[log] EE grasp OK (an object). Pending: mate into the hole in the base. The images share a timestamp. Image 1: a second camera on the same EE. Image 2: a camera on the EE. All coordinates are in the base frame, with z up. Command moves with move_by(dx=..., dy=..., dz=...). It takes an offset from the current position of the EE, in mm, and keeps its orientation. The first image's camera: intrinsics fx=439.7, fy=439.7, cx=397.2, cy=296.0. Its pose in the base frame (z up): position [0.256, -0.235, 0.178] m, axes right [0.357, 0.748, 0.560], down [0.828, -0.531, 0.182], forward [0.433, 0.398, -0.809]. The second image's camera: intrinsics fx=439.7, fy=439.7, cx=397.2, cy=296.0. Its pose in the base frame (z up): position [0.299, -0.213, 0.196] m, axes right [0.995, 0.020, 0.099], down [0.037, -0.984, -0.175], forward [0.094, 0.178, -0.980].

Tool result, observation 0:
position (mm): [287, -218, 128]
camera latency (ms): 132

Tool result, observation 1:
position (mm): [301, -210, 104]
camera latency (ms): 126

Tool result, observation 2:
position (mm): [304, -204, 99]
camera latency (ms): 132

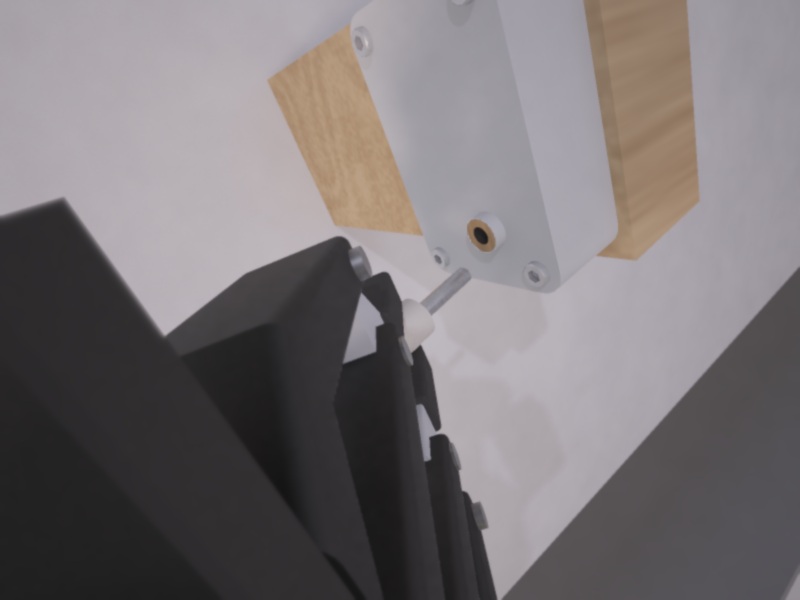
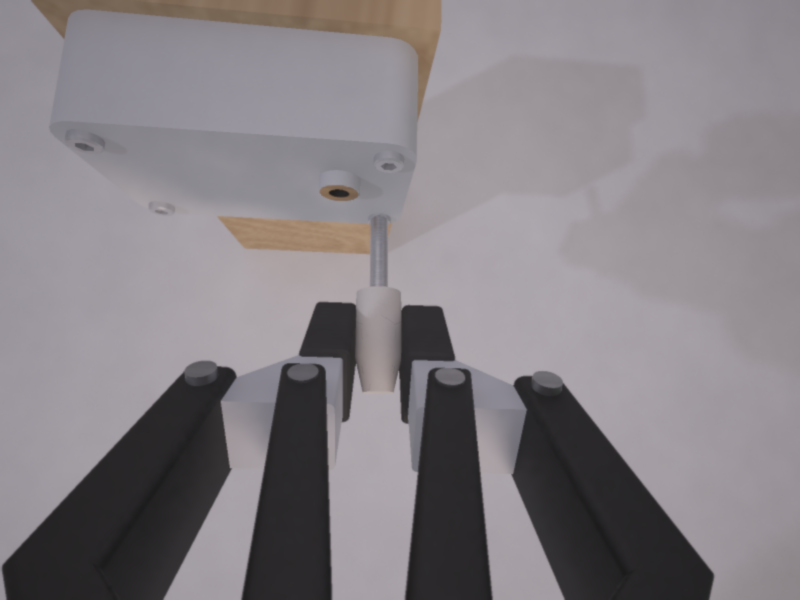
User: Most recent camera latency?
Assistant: 132 ms
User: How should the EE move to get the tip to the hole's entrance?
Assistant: move_by(dx=-9, dy=3, dz=6)
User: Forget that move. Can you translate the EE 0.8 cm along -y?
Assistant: move_by(dx=0, dy=-8, dz=0)
